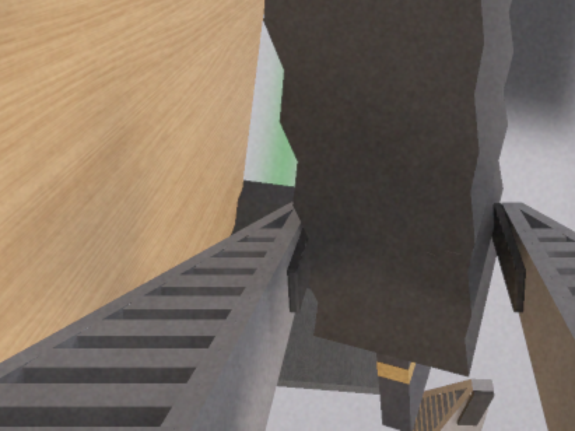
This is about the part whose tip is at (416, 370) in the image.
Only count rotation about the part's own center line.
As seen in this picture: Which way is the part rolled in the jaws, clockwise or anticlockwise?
Clockwise

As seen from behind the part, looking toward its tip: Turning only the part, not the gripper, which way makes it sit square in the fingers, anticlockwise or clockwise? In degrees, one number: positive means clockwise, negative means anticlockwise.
-17

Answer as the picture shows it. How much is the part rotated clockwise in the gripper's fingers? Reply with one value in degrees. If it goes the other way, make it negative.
+17

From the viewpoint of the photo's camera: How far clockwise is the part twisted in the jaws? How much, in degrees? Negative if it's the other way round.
+17
